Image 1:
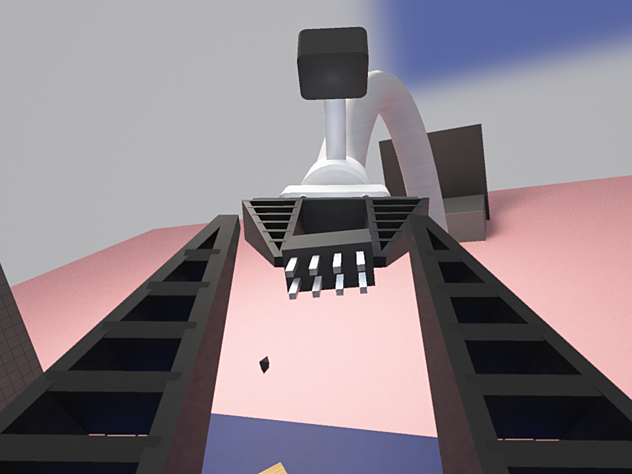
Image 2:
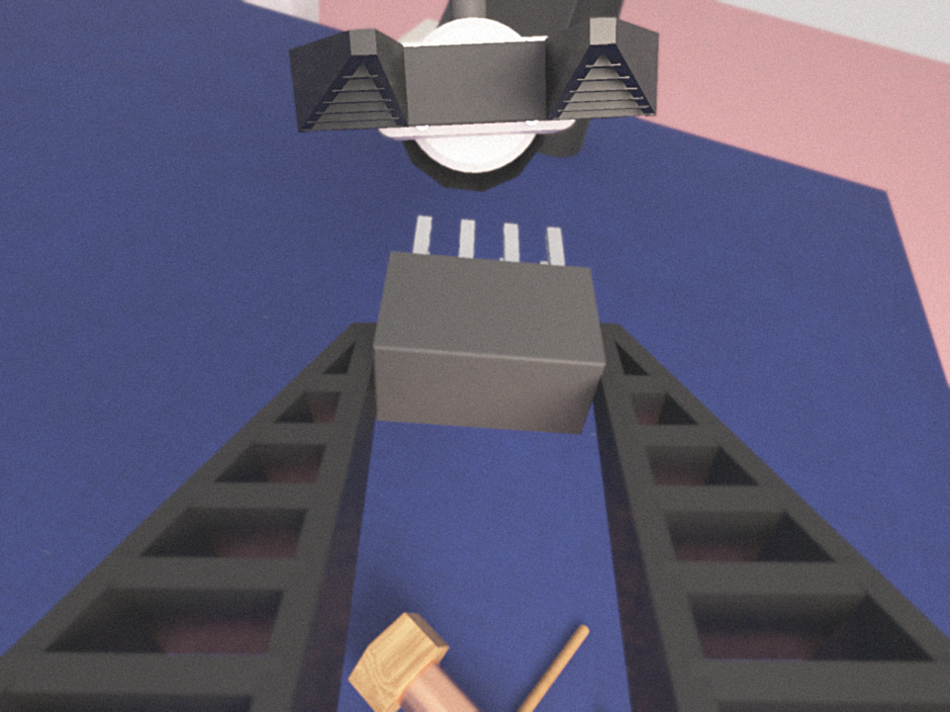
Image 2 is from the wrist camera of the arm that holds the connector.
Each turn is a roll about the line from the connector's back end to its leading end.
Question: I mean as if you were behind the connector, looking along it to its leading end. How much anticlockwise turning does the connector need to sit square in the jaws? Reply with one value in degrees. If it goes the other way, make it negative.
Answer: 5.6
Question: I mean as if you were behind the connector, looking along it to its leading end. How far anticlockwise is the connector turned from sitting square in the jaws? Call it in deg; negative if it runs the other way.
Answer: -5.6
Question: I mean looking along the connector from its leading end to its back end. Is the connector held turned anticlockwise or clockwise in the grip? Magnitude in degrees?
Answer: anticlockwise, 5.6°
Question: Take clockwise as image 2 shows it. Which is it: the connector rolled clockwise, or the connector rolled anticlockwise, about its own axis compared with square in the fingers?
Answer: clockwise
